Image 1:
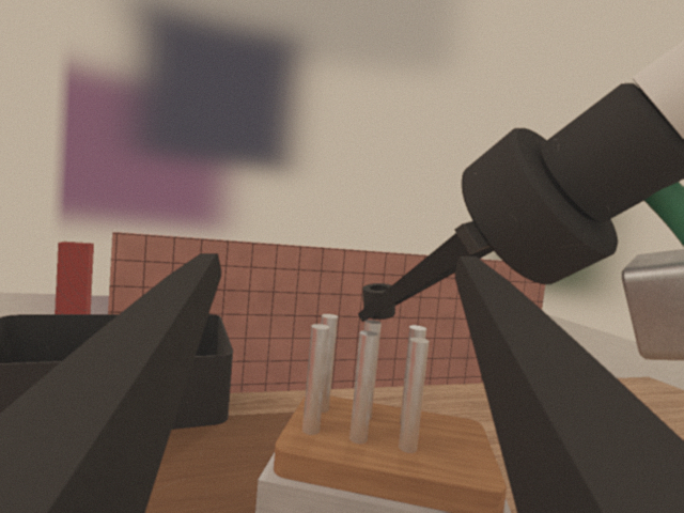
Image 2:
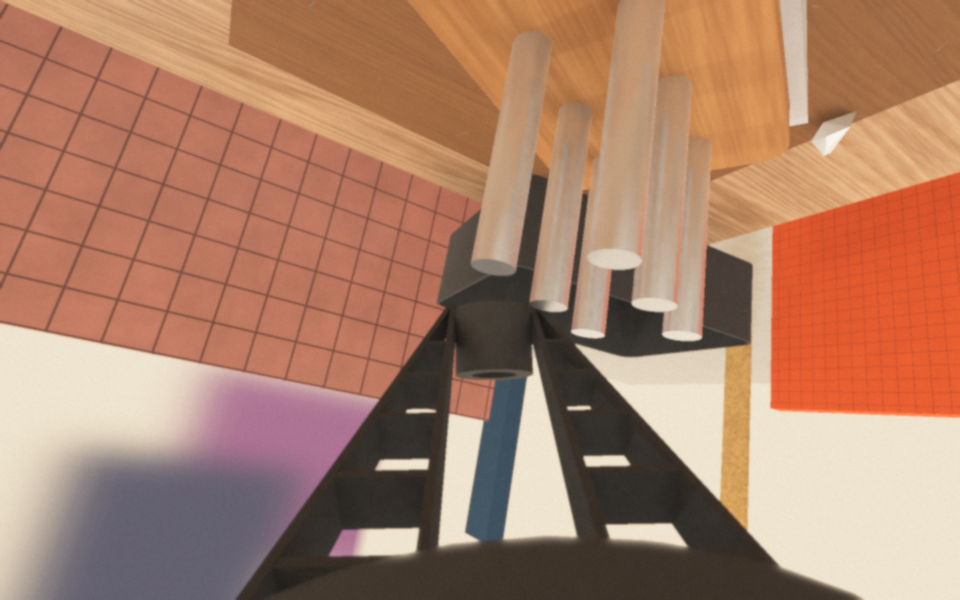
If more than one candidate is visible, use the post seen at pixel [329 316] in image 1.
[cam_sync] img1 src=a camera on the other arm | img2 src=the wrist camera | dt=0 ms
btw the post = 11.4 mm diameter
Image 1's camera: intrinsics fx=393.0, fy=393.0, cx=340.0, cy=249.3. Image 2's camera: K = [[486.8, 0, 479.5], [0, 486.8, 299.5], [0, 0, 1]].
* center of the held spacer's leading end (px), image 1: [379, 313]
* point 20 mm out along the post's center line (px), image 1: [332, 288]
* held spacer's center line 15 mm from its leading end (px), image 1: [379, 294]
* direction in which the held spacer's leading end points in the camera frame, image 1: [0.03, 0.98, 0.21]
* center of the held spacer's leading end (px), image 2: [492, 310]
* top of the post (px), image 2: [587, 333]
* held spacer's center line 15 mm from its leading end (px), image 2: [493, 357]
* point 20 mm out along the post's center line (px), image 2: [581, 390]
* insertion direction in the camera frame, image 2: [0.17, -0.95, 0.27]
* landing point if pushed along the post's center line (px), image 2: [493, 303]
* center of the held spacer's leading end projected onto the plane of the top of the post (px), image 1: [378, 316]
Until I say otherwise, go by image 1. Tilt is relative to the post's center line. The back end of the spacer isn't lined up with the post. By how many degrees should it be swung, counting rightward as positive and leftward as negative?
+7°
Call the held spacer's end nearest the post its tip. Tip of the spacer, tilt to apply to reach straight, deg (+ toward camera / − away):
9°
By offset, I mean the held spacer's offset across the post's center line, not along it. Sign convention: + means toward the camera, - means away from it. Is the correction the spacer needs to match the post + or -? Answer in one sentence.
The correction is +.
